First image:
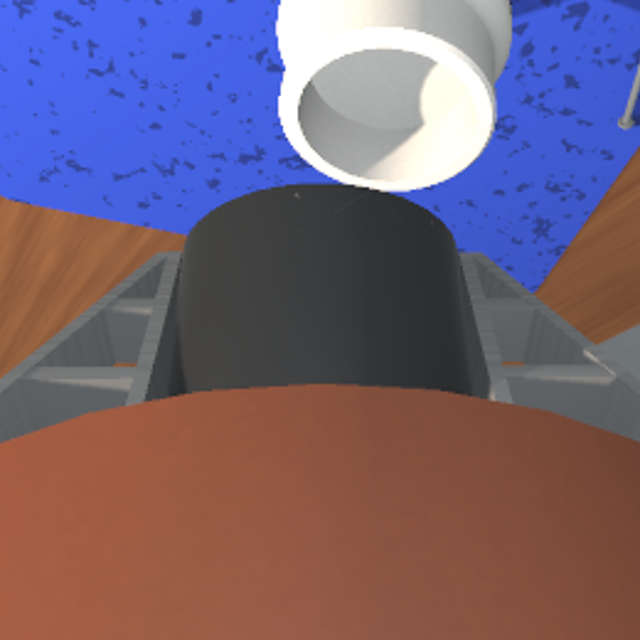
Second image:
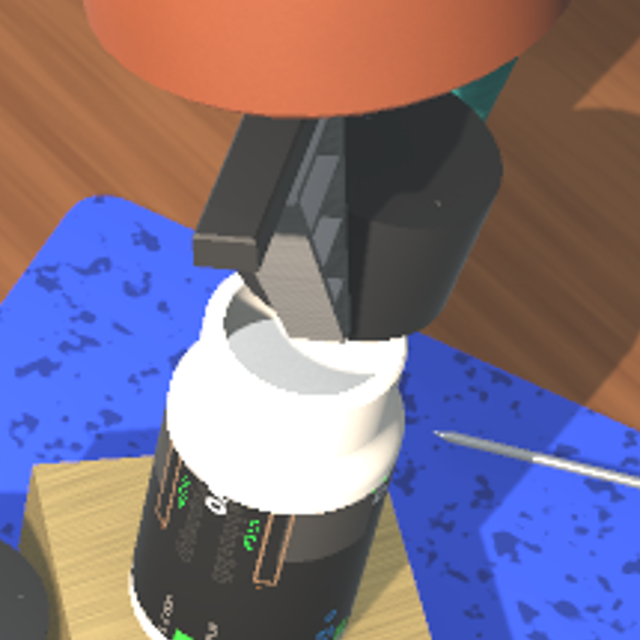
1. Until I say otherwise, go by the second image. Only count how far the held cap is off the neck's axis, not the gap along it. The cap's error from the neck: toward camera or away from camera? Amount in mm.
Toward camera, 7.5 mm.
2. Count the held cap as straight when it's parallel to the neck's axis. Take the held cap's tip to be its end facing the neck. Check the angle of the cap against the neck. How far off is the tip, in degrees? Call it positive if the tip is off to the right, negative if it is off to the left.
-7°
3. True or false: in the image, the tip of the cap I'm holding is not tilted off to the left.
False
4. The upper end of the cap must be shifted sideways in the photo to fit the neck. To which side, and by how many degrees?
Left, 7°
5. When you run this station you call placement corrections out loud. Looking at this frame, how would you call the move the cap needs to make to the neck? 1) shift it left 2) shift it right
1
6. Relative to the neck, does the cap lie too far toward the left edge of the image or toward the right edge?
It lies too far toward the right edge.
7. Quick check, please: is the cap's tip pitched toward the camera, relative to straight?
Yes
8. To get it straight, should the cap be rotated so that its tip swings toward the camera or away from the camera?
Away from the camera
